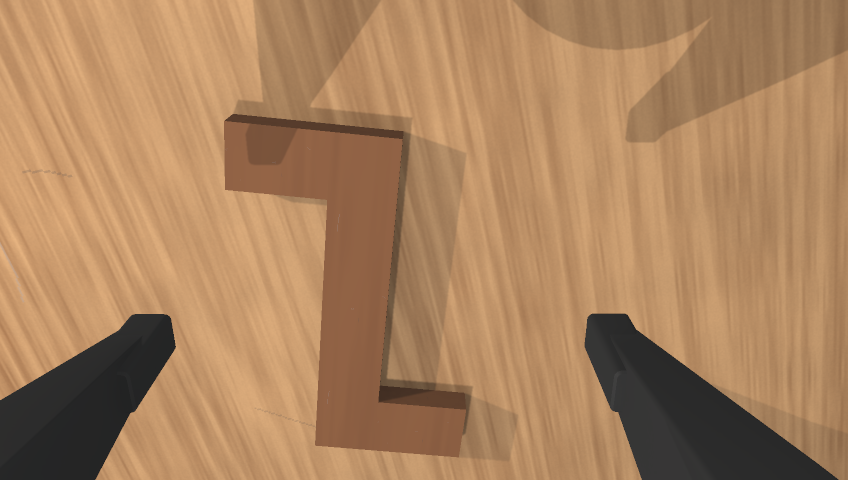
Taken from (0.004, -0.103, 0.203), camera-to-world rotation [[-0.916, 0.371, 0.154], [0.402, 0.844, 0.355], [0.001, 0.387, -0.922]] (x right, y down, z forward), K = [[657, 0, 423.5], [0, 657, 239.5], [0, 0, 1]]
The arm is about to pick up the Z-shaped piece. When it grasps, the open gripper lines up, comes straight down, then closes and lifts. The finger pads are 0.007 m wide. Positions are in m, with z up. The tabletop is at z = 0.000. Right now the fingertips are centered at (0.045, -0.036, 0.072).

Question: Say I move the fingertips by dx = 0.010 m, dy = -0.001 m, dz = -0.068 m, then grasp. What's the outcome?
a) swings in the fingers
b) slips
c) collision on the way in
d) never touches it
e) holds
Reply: e
